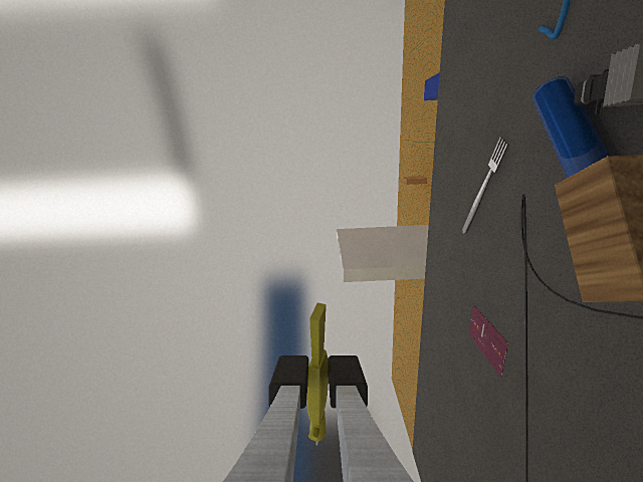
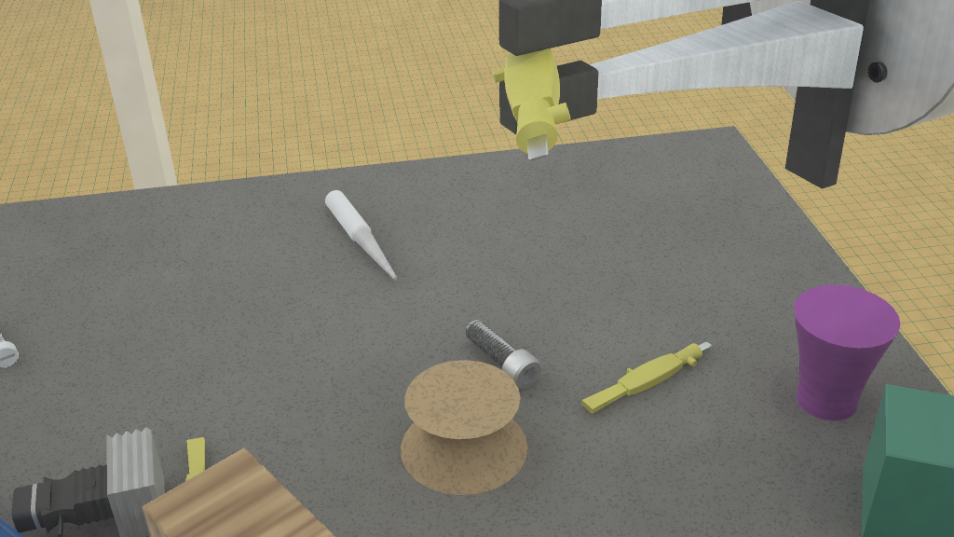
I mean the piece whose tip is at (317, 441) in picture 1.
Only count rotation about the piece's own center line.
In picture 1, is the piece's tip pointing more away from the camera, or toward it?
away
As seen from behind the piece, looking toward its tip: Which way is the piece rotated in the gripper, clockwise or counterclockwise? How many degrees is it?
clockwise, 17.5°
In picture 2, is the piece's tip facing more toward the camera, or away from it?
toward
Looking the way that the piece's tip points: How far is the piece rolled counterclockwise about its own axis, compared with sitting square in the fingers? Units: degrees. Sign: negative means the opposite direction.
-17.5
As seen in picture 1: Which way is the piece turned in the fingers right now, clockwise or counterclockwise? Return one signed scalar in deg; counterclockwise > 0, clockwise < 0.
-17.5
